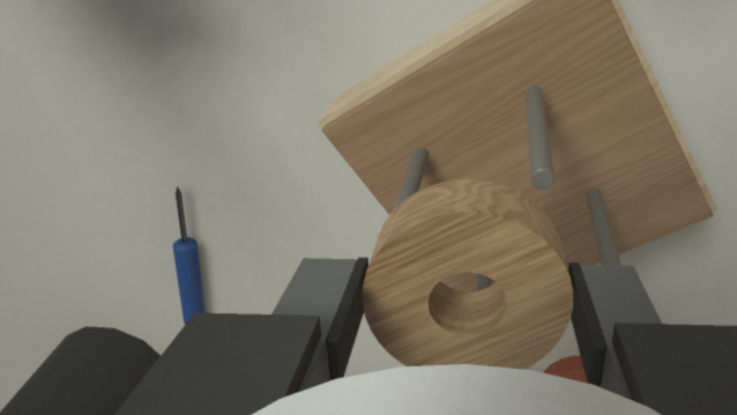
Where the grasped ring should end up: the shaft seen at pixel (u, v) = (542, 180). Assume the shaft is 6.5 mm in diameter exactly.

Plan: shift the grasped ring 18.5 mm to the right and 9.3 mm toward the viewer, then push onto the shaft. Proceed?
No. Swing the grasped ring's rear end 3° to the left and 4° away from the viewer, pivoting on its leading end. Then make that move, and slide it straight on.
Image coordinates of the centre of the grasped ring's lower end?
x=468, y=263
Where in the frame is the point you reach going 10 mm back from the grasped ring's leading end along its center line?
x=468, y=289
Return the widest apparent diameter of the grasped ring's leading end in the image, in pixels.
188
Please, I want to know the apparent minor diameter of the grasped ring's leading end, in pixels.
156
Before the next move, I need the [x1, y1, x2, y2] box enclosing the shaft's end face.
[532, 171, 552, 188]
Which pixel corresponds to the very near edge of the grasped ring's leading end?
x=466, y=178
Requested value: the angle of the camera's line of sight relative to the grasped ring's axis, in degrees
35
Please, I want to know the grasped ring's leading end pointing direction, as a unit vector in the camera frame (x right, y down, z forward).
[0.01, -0.43, 0.90]
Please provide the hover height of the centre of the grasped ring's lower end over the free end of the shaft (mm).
24.3
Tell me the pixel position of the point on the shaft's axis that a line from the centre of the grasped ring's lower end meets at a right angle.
x=547, y=233
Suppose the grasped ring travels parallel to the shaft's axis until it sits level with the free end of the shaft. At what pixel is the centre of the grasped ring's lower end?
x=474, y=208
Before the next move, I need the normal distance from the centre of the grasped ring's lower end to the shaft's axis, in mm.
20.7
